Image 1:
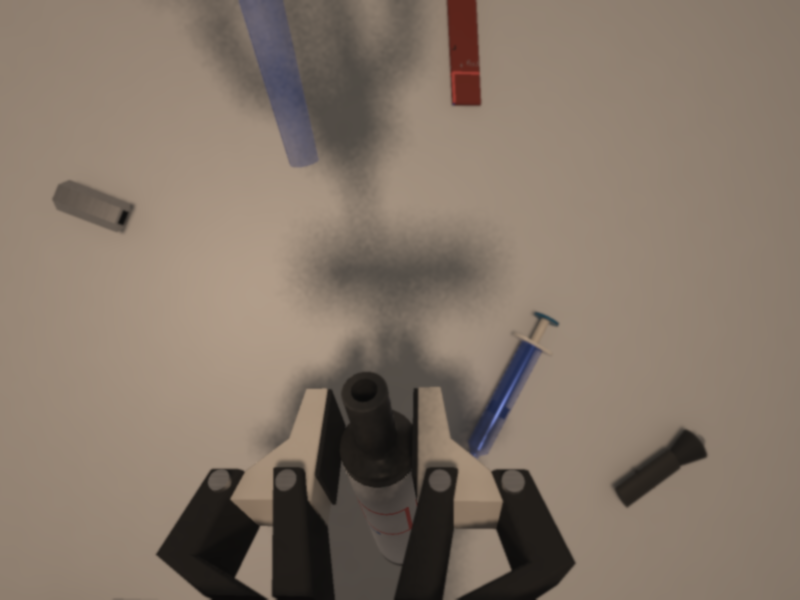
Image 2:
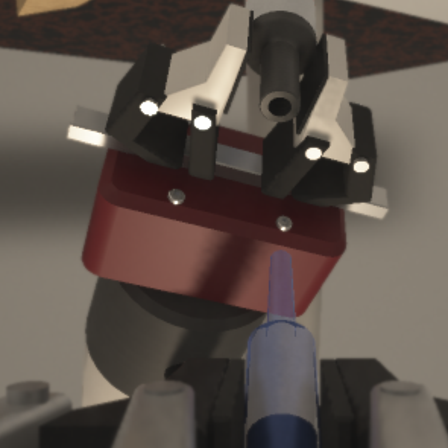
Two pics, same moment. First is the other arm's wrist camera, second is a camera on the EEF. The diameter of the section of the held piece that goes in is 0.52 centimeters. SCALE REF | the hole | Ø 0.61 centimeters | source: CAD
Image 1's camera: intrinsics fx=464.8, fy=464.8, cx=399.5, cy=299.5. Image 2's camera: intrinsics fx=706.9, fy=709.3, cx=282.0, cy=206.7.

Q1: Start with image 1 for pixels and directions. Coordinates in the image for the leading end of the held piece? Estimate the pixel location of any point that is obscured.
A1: (304, 162)

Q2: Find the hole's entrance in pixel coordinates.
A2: (364, 390)

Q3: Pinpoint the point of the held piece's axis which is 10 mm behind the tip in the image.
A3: (284, 88)

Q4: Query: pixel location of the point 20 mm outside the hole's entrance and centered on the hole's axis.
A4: (349, 335)

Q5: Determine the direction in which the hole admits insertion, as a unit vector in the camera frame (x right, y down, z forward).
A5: [0.09, 0.67, 0.73]

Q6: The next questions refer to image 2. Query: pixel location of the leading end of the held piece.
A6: (280, 258)

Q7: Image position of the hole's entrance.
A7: (279, 107)

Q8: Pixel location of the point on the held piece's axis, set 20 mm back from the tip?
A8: (281, 326)

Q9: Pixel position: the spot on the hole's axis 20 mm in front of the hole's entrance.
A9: (279, 158)

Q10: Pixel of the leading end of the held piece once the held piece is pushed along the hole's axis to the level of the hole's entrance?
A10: (281, 93)

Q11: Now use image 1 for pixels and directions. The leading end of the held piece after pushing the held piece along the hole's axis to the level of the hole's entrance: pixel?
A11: (361, 374)

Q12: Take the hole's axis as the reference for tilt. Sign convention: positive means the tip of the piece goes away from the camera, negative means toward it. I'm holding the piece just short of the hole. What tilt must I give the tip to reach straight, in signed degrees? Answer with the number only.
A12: 13

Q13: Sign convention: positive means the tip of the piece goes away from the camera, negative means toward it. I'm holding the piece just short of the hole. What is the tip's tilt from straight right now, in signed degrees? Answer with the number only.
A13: -13

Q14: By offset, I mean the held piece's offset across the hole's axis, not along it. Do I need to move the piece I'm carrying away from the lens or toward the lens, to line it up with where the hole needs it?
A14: I need to move it toward the lens.

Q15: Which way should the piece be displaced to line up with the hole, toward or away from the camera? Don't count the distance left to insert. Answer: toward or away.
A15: toward

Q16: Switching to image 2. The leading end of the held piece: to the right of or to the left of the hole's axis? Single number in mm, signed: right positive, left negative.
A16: 0

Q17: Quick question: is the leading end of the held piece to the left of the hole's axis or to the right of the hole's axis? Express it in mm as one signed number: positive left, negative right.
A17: 0
